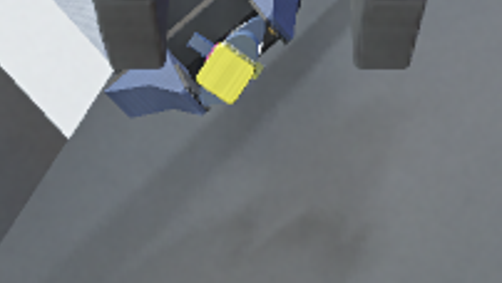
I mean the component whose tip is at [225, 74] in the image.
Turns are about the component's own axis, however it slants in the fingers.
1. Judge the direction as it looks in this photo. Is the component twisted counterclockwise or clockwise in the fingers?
Counterclockwise
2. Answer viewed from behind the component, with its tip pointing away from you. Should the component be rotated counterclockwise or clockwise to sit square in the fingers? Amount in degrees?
15.0° counterclockwise
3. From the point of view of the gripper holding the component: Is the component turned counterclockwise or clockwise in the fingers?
Clockwise
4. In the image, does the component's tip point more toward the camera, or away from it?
Toward
